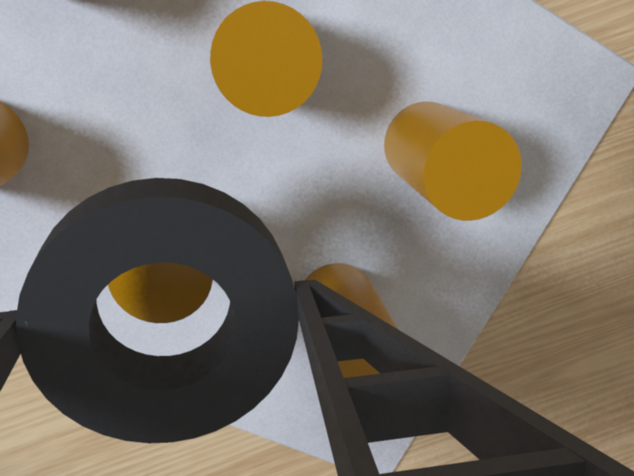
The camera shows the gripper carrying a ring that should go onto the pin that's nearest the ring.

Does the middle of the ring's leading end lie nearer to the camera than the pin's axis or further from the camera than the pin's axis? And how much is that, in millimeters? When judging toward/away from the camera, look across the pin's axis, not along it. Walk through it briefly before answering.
Leading end at (164, 298), pin at (160, 276)
Gap along the axis ≈ 19.7 mm
Pushed straight on, it lands at (171, 264)
Its miss has a component of 13.5 px nearer to the camera
Scale that way ≈ 4.17 px/mm
Offset = 13.5 / 4.17 = 3.2 mm
Answer: nearer, 3.2 mm
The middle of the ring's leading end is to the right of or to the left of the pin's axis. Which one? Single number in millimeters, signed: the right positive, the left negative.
1.9
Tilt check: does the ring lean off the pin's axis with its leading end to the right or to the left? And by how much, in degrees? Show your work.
Leading end at (164, 298)
10 mm back along its center line: (163, 322)
If it were straight, that would be at (160, 320)
The difference has a component of 3.7 px to the right
At about 5.59 px/mm, that's 3.7 / 5.59 = 0.7 mm
Its tail end leans asin(0.7 / 10) = 4° that way, so its leading end points to the left
Answer: left, 4°
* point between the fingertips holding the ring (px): (164, 308)
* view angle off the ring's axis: 25°
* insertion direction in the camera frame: [-0.14, -0.31, 0.94]
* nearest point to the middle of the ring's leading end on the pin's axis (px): (152, 311)
